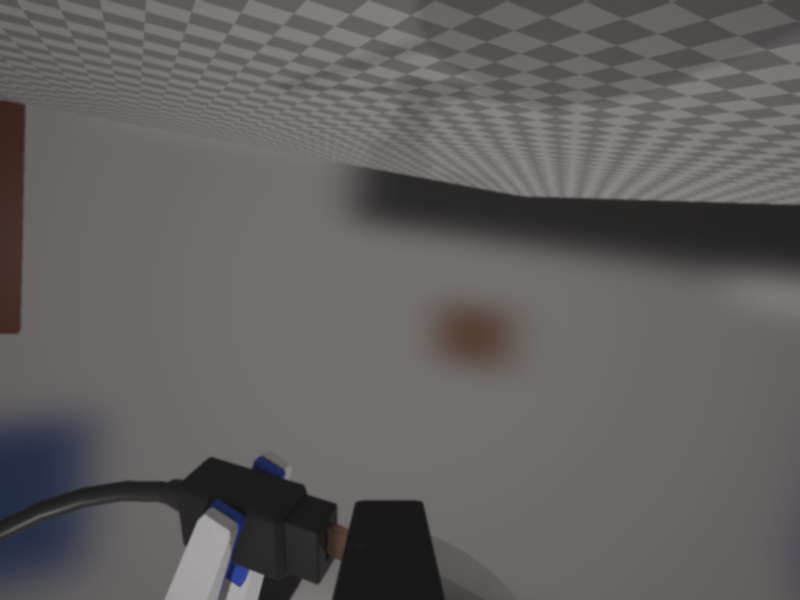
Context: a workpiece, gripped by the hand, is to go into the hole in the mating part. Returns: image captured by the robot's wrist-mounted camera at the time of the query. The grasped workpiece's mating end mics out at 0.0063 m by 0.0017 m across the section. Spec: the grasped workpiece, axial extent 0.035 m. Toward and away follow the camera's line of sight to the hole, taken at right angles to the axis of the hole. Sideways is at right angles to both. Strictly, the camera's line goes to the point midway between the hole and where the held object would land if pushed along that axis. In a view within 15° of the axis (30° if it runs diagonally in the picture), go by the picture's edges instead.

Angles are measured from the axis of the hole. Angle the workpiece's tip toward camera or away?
toward
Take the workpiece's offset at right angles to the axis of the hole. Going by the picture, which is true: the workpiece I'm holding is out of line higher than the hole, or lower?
higher
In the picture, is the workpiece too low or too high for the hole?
It's too high in the picture.
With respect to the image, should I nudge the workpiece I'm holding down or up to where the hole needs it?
down
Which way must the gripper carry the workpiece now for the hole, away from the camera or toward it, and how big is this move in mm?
Away from the camera, 1 mm.
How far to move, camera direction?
1 mm away from the camera.
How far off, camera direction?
1 mm too close to the camera.
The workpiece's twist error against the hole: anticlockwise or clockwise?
The twist error is clockwise.
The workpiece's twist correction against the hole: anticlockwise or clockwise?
The twist correction is anticlockwise.
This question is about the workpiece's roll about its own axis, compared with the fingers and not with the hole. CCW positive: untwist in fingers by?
+4°
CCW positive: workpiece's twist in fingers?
-4°
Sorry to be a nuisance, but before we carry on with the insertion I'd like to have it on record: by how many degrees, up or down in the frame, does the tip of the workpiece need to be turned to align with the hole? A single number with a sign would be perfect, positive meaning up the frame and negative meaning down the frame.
-6°
